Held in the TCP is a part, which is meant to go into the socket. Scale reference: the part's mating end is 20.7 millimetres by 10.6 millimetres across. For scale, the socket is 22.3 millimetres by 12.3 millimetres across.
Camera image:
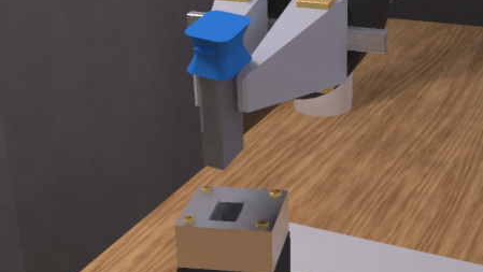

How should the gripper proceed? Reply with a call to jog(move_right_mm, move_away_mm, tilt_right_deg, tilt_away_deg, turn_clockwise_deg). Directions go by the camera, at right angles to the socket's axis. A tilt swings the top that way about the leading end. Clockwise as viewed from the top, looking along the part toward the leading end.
jog(0.7, 5.8, 0, 10, -15)

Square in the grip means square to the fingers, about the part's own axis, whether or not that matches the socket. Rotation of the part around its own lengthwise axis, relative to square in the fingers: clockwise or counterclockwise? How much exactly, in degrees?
clockwise, 5°

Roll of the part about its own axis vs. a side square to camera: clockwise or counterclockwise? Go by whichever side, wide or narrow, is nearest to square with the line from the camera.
clockwise
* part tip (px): (223, 157)
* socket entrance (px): (227, 210)
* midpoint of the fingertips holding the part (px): (219, 91)
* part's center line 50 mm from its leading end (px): (219, 61)
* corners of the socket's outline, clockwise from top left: (220, 200), (244, 201), (235, 221), (210, 219)
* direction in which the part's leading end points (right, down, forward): [-0.03, 0.80, 0.60]
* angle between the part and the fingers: 96°
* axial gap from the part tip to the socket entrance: 3.06 cm
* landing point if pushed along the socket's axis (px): (226, 215)
